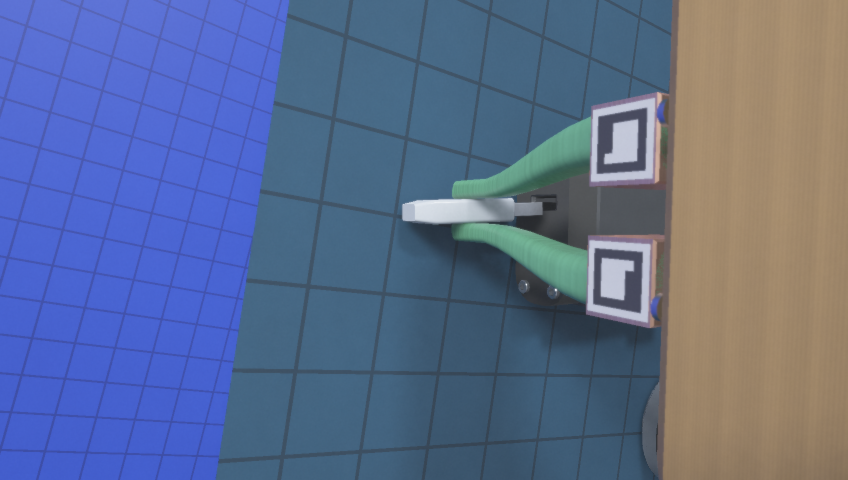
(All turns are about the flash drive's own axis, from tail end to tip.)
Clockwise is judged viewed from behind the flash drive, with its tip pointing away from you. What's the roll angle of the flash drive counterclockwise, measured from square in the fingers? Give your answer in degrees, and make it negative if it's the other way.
-0.2

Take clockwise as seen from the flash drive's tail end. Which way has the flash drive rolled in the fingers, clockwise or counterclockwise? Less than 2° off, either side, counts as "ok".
ok
